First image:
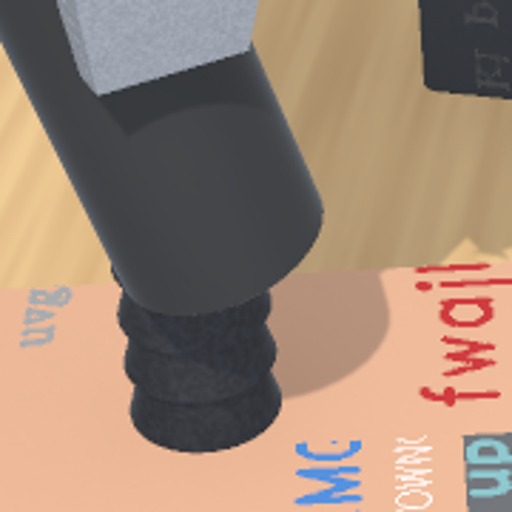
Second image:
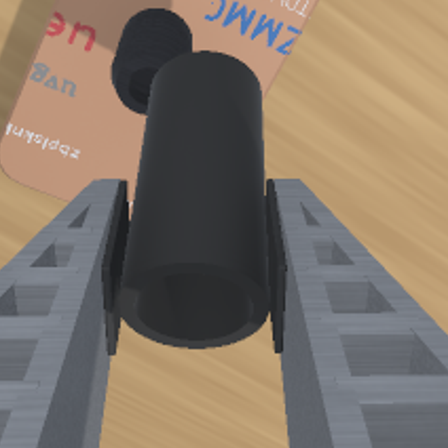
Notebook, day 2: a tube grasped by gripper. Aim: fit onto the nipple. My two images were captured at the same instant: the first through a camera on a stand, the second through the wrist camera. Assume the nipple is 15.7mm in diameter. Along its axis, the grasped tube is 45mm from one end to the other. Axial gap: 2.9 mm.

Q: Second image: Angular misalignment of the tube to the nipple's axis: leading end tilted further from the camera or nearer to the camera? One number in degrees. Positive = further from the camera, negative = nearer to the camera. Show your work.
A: Leading end at (206, 93)
30 mm back along its center line: (198, 220)
If it were straight, that would be at (205, 179)
The difference has a component of 45.8 px further from the camera
At about 5.65 px/mm, that's 45.8 / 5.65 = 8.1 mm
Its rear end leans asin(8.1 / 30) = 16° that way, so its leading end points nearer to the camera
Answer: -16
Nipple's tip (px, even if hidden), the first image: (183, 211)
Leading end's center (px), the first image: (222, 242)
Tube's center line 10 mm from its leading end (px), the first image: (185, 163)
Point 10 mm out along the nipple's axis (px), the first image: (173, 125)
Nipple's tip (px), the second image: (148, 86)
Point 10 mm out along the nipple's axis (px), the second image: (144, 109)
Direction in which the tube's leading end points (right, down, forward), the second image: [0.01, -0.63, 0.78]
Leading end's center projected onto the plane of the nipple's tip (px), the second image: (206, 87)
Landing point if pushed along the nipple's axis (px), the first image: (224, 266)
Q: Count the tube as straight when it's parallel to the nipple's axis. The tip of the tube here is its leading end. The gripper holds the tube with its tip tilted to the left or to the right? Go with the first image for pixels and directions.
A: The tip is tilted to the right.
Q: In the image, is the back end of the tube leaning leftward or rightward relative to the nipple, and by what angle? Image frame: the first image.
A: Leftward, 15°
